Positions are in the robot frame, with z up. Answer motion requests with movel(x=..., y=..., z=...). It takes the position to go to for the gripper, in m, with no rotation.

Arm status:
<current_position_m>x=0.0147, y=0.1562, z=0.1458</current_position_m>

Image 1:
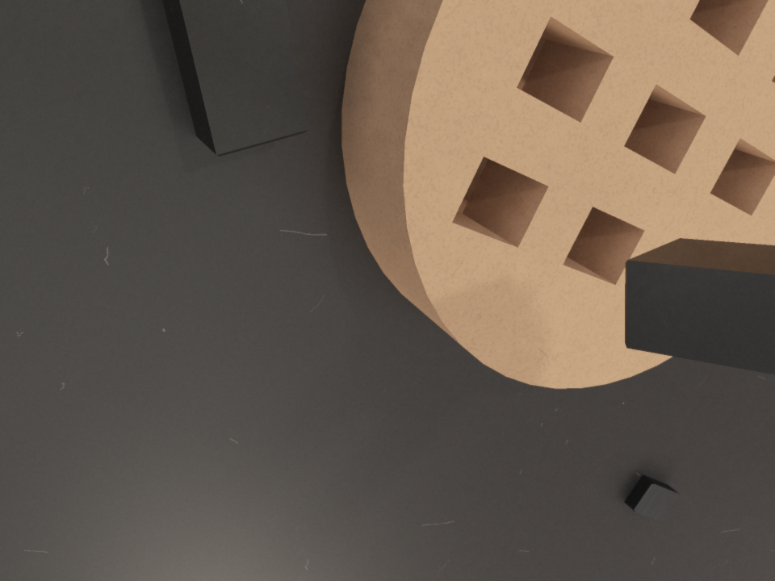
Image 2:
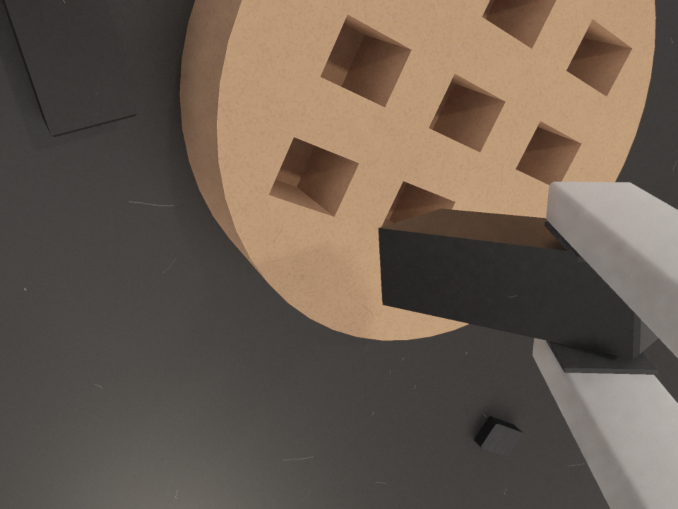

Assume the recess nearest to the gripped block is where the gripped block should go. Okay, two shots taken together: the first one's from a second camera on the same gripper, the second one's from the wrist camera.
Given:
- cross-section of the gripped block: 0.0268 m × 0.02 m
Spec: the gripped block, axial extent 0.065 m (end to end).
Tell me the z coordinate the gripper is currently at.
0.1458 m
